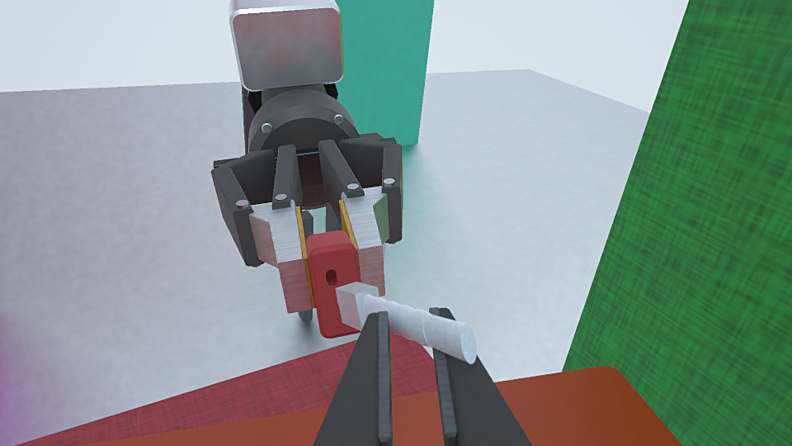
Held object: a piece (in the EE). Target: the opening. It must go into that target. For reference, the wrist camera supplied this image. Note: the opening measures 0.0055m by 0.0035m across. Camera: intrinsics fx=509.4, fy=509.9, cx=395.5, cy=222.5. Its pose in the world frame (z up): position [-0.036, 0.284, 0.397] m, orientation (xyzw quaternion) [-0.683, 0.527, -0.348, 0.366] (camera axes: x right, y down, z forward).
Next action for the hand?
Tilt the piece's rear end 19° to the left and 3° further from the camera, pivoting on its tip. Roll it 2° clockwise, as seen from its rear end. Shift the piece 1.0 mm to the left and 1.9 mm further from the camera. Then slide it straight in.
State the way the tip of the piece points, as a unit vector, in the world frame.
[0.66, 0.58, -0.47]
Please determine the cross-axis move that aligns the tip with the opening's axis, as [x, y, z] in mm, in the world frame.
[-0.8, 0.1, -1.9]
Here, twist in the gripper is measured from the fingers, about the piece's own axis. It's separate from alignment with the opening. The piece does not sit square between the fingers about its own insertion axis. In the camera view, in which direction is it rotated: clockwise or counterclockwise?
Counterclockwise
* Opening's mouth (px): [331, 277]
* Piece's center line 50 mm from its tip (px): [450, 337]
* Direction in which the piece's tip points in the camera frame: [-0.48, 0.00, 0.88]
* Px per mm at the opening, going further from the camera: 3.0
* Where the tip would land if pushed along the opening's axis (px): [333, 271]
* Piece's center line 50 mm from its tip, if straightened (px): [372, 390]
